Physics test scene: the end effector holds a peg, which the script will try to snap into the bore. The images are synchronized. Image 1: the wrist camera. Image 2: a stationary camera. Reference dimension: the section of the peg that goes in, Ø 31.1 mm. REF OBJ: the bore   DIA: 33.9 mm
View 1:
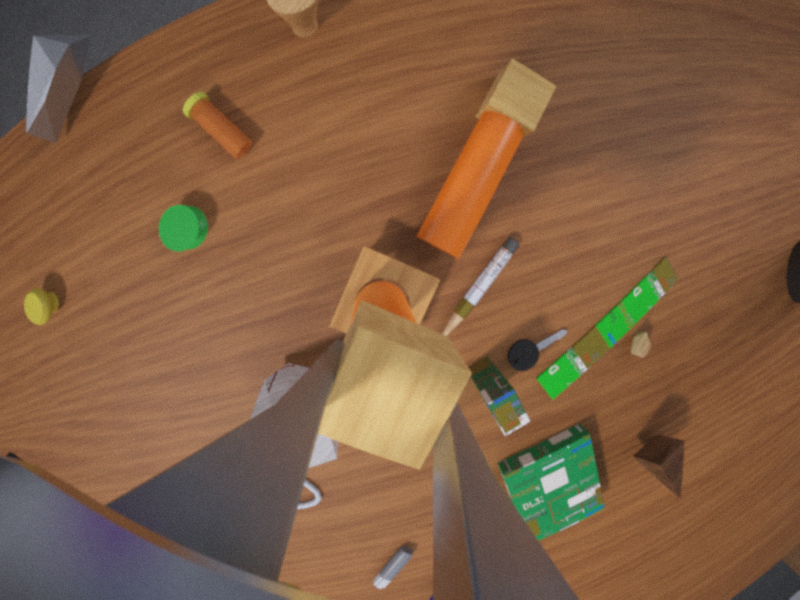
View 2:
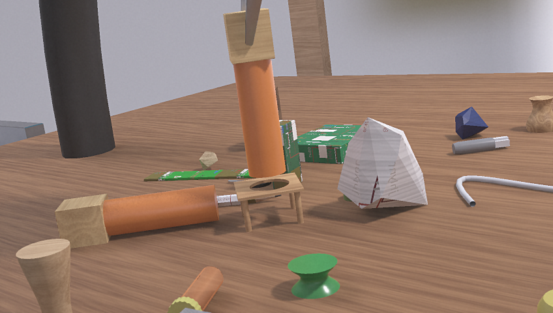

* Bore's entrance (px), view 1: [382, 305]
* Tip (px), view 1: [381, 307]
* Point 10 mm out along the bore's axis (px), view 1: [382, 308]
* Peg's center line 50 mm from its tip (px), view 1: [383, 328]
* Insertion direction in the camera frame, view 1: [-0.06, -0.18, 0.98]
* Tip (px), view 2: [267, 172]
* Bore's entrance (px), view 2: [269, 184]
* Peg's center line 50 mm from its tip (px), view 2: [259, 114]
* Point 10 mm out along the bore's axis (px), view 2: [267, 173]
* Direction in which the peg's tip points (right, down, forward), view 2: [0.13, 0.96, 0.23]
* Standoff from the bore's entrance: 11.1 mm
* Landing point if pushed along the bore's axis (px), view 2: [269, 185]
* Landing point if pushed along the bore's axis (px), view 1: [380, 303]
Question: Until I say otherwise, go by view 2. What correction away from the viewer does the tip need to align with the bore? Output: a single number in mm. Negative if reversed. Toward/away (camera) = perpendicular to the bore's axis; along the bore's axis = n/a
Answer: 1.3
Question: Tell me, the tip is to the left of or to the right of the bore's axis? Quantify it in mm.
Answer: Left, 0.3 mm
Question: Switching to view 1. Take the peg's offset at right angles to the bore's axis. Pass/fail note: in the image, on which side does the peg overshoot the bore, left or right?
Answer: Left
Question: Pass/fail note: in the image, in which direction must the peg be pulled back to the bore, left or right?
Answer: Right
